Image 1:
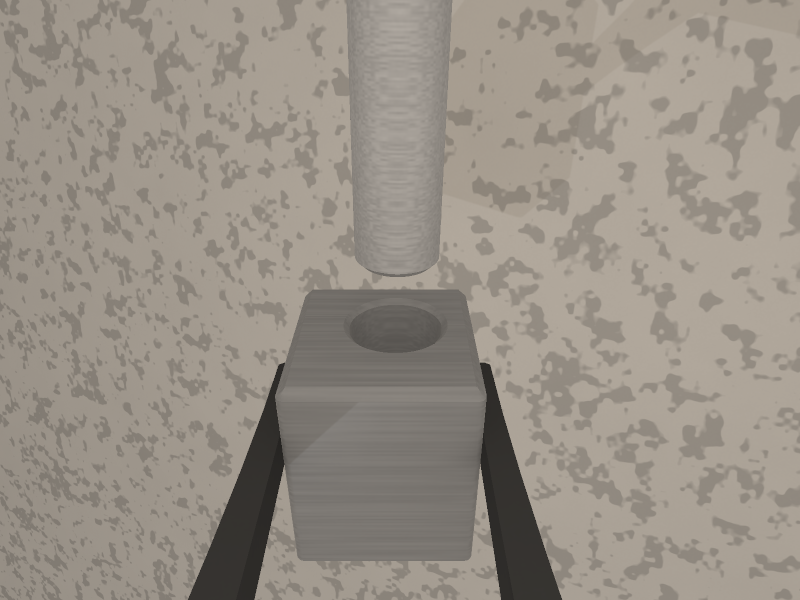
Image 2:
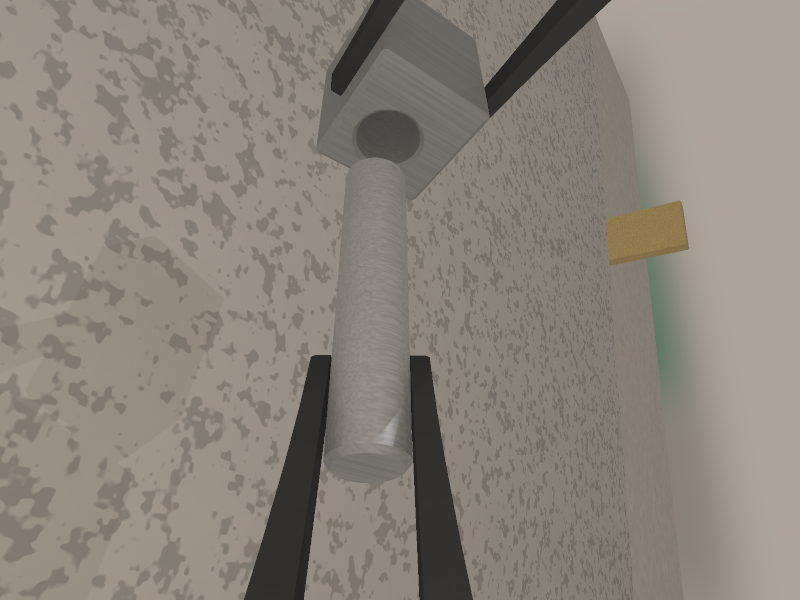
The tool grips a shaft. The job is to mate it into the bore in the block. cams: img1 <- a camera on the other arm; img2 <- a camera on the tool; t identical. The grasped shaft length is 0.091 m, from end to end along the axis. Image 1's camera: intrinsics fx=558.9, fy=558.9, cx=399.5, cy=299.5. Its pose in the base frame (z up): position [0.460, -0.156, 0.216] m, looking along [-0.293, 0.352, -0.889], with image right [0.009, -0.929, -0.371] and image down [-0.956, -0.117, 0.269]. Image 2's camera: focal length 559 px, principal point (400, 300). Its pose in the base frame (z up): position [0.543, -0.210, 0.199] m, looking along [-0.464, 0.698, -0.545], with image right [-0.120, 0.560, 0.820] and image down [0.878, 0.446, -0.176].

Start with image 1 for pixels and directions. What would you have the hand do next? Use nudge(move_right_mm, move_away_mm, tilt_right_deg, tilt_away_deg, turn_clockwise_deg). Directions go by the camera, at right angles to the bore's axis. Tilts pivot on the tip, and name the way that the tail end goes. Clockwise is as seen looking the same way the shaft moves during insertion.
nudge(-0.3, -6.2, -1, 1, 0)
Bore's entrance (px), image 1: (395, 323)
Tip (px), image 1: (396, 260)
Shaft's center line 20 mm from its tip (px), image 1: (397, 169)
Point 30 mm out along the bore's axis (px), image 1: (395, 189)
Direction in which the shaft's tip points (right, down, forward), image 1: [-0.01, 0.86, 0.51]
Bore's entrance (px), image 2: (388, 141)
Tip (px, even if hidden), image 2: (375, 179)
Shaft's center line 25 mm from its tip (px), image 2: (374, 237)
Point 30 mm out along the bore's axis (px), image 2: (387, 207)
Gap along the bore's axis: 12.1 mm
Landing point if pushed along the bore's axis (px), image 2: (376, 154)
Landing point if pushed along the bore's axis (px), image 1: (397, 308)
